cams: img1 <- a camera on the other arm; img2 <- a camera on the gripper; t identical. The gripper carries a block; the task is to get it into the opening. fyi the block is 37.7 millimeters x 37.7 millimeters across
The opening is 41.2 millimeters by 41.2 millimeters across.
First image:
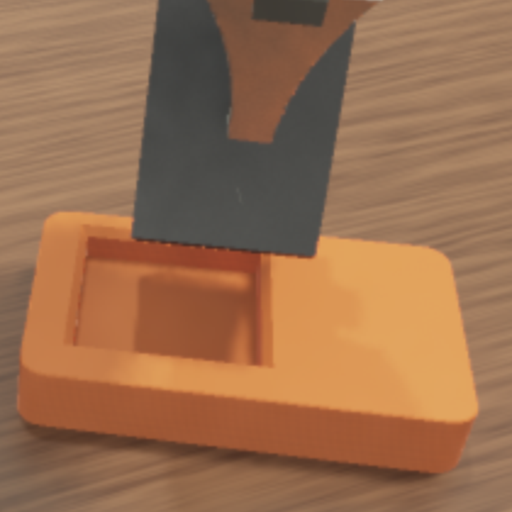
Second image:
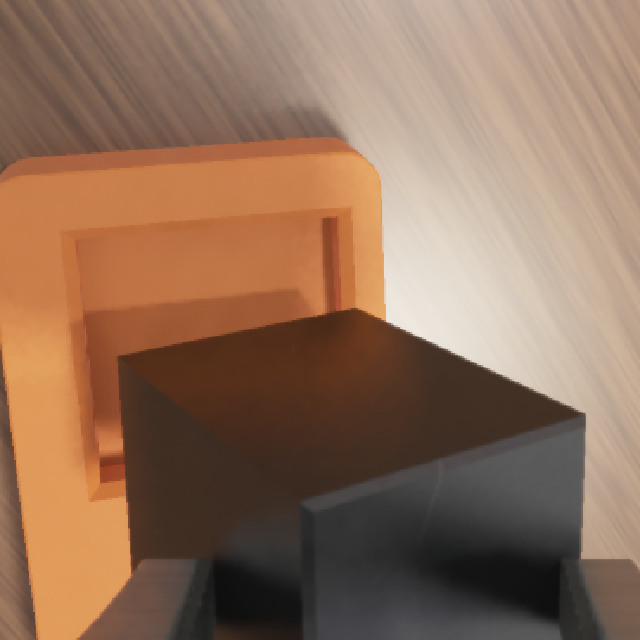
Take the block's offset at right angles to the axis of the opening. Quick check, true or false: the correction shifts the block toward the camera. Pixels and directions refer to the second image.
True
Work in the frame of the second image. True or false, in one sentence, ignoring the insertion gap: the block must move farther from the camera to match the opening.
False, it must not move farther from the camera.
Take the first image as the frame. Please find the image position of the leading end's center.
(220, 226)
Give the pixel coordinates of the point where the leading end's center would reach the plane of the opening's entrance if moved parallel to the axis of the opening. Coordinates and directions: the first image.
(209, 291)
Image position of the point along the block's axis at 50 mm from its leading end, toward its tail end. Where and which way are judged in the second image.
(449, 609)
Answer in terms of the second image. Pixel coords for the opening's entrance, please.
(219, 354)
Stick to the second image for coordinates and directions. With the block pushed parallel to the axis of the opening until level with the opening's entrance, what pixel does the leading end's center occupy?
(233, 402)
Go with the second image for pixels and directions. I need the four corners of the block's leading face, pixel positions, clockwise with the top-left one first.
(121, 359), (347, 312), (351, 526), (137, 597)
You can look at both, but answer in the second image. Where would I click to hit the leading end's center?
(246, 450)
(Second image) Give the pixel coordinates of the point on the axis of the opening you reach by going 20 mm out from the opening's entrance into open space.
(232, 402)
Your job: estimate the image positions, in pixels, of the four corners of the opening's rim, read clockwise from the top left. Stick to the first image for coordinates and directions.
(88, 229), (261, 247), (264, 360), (73, 339)
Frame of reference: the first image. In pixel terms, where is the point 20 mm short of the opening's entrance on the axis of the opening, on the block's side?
(182, 220)
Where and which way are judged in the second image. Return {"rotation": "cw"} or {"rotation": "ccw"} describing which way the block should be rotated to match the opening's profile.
{"rotation": "ccw"}
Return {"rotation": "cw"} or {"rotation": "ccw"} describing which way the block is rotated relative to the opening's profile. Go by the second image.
{"rotation": "cw"}
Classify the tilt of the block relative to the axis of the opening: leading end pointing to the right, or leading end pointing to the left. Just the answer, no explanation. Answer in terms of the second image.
Left
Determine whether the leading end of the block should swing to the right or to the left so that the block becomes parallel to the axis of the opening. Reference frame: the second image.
Right
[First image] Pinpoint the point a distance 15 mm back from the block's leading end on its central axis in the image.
(230, 159)
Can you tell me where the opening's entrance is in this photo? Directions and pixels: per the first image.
(171, 291)
